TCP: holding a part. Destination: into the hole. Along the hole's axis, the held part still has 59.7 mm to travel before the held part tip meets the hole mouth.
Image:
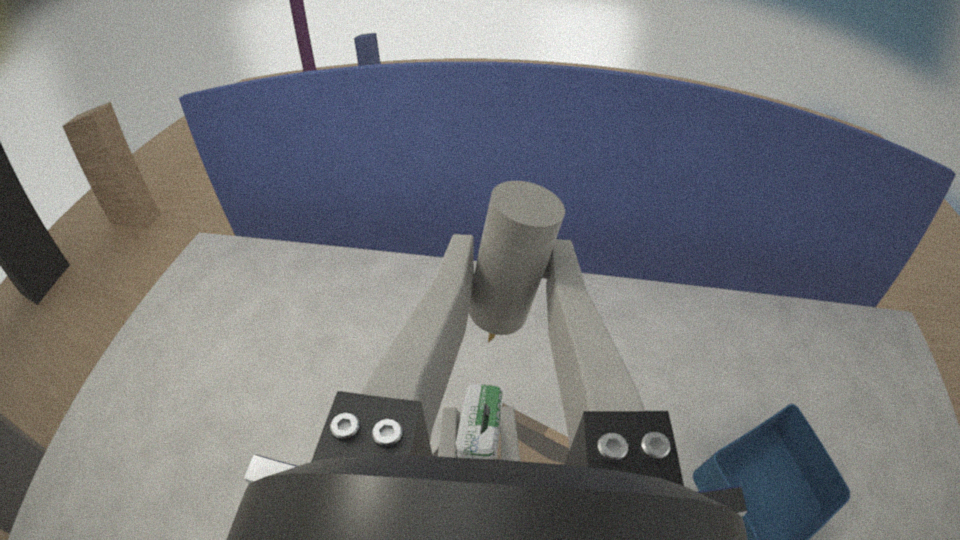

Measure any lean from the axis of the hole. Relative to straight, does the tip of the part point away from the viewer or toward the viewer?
away
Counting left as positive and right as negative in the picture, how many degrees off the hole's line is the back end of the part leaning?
-10°
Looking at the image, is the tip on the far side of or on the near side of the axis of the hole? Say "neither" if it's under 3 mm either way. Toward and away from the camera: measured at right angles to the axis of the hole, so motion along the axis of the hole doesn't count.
neither
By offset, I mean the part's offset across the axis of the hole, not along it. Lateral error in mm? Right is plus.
2.1 mm
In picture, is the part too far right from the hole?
Yes
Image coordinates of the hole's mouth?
[485, 418]
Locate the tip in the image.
[492, 326]
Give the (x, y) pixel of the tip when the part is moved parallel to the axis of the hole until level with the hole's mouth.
[490, 417]
